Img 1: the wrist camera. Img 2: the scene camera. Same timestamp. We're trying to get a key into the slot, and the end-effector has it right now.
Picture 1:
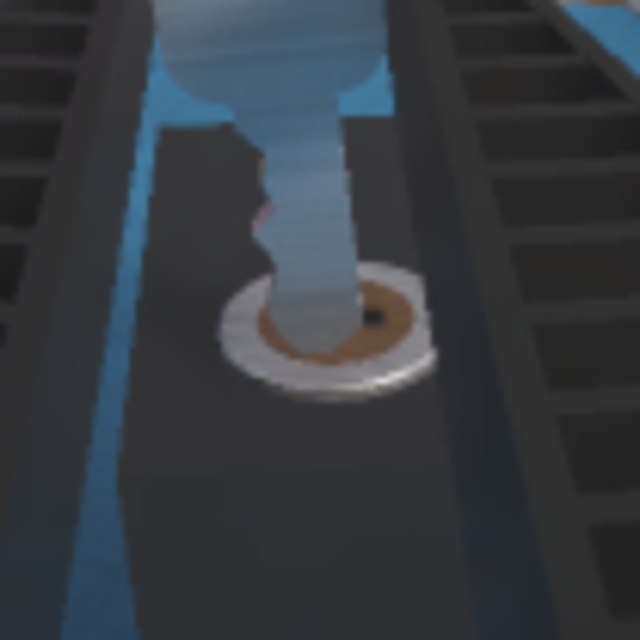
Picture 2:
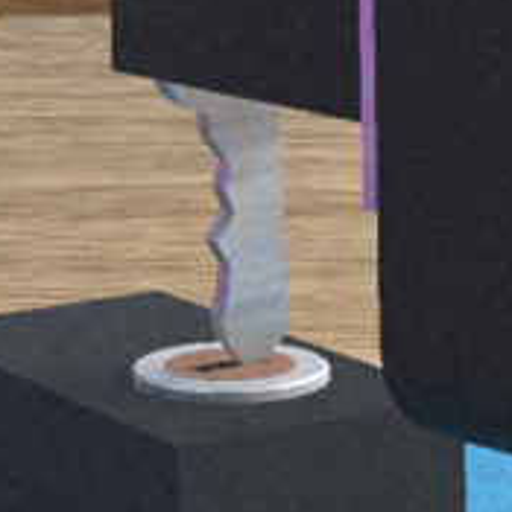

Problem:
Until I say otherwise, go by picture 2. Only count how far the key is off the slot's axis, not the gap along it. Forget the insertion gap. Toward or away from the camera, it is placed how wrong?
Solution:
Too much toward the camera
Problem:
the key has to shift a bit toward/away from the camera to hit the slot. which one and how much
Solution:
away, 6.9 mm
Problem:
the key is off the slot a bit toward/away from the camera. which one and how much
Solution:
toward, 6.9 mm
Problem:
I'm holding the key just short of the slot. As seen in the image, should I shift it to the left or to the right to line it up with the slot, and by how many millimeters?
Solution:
To the left, 2.1 mm
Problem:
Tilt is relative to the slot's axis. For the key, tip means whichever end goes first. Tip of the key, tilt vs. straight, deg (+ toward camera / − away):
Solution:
-5°
